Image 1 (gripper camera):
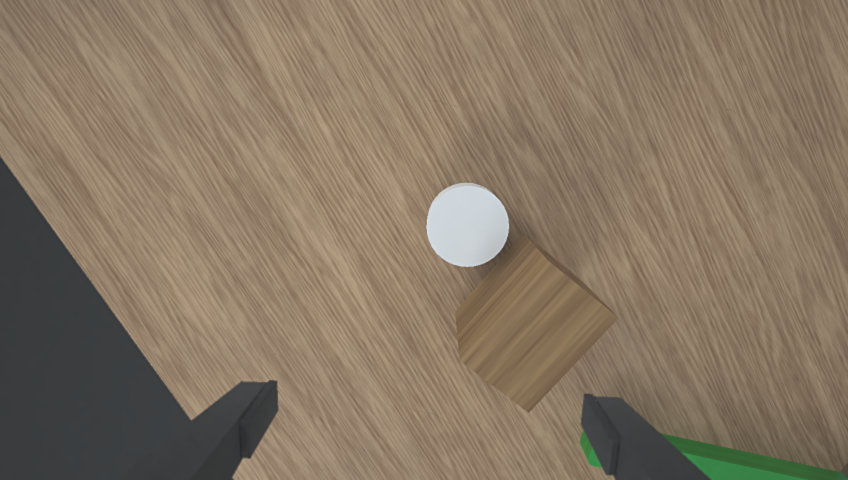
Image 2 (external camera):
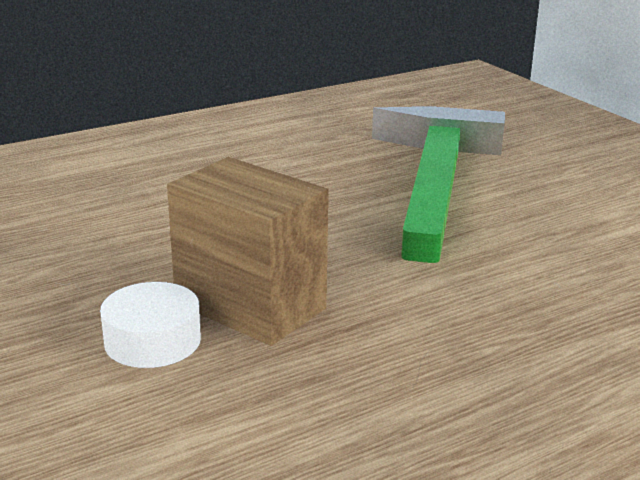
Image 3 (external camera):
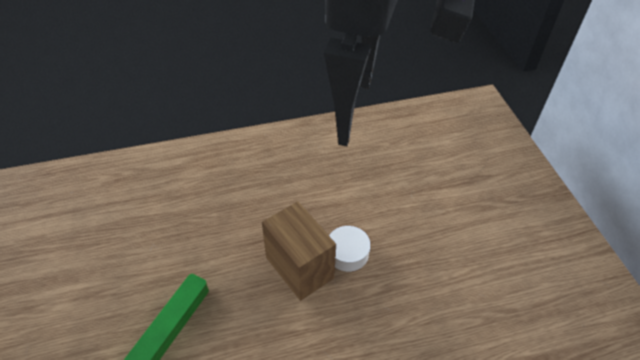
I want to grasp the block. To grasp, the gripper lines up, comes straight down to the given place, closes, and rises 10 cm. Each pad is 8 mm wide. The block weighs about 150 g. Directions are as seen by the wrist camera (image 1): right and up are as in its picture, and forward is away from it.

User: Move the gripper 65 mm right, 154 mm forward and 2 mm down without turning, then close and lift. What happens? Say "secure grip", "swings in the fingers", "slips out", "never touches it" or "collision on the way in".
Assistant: secure grip

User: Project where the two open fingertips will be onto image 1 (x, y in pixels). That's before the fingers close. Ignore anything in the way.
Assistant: (475, 311) and (608, 316)

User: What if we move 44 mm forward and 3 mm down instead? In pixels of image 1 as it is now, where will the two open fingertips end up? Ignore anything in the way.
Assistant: (317, 363) and (538, 372)

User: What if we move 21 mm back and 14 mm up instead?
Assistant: (248, 356) and (615, 371)

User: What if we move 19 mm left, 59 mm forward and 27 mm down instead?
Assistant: (275, 418) and (477, 427)

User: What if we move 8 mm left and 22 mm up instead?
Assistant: (244, 304) and (547, 316)

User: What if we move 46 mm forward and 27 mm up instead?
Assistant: (318, 271) and (537, 279)

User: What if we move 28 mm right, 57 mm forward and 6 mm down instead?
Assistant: (402, 360) and (607, 368)

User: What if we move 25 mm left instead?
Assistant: (176, 395) and (478, 408)
